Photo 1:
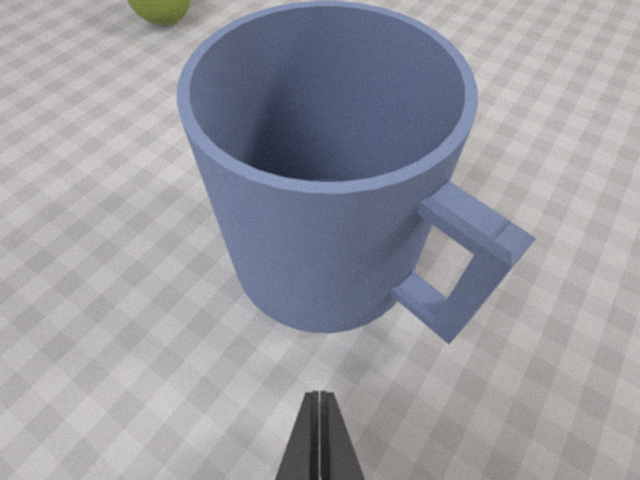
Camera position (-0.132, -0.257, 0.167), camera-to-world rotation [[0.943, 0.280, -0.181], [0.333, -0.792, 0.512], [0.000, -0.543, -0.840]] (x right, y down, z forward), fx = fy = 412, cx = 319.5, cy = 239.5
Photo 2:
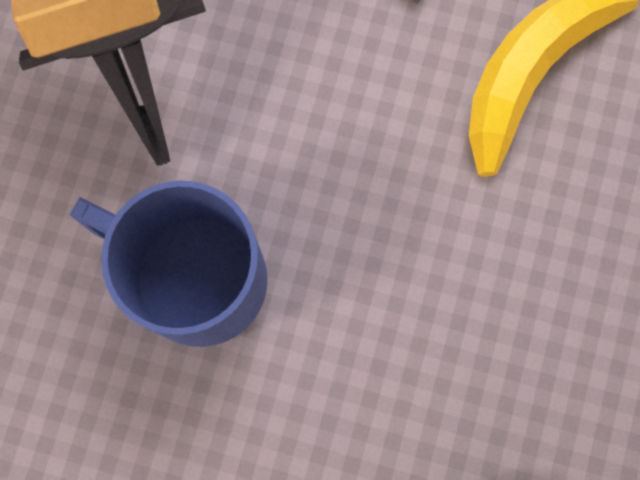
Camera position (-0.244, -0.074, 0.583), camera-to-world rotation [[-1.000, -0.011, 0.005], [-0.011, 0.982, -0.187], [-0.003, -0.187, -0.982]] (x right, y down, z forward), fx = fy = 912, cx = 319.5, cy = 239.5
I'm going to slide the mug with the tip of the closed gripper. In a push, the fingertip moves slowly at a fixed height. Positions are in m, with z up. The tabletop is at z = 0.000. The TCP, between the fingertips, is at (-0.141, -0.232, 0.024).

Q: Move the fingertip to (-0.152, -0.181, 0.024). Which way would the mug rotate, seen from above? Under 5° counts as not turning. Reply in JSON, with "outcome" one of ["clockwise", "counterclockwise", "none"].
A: {"outcome": "none"}
